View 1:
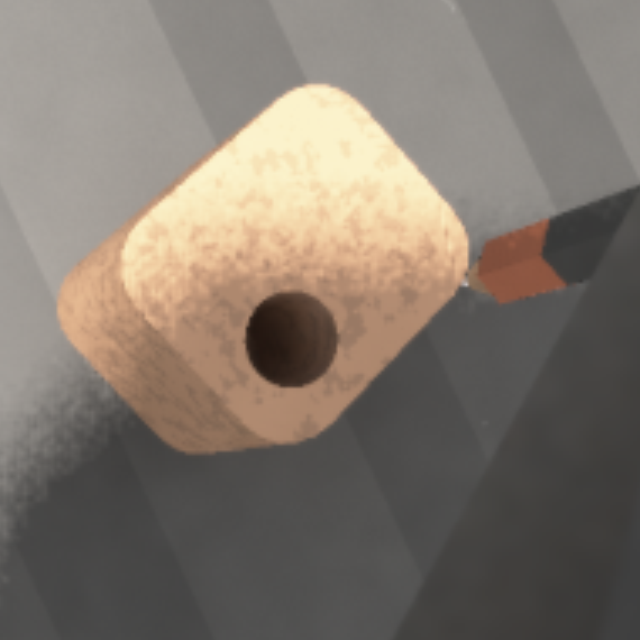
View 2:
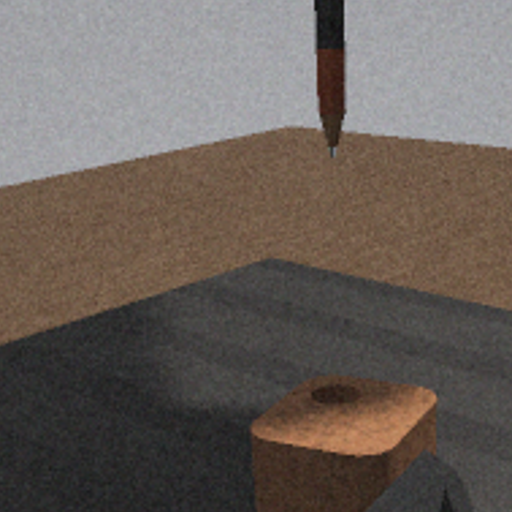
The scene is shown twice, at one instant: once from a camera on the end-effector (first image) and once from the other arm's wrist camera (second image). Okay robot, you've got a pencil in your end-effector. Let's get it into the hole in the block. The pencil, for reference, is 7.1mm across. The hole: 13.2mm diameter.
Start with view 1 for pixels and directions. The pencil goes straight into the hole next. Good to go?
Yes. It's lined up and straight, so slide it straight in.
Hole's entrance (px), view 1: [292, 338]
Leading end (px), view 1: [465, 282]
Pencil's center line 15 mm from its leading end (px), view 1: [531, 261]
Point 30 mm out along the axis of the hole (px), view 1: [372, 314]
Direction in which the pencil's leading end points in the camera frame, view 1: [-0.47, 0.26, 0.84]
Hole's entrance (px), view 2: [336, 394]
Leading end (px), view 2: [333, 157]
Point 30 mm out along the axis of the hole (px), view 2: [332, 282]
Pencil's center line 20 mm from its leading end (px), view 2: [330, 65]
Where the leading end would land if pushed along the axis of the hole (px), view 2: [340, 393]
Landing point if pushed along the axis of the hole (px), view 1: [283, 339]
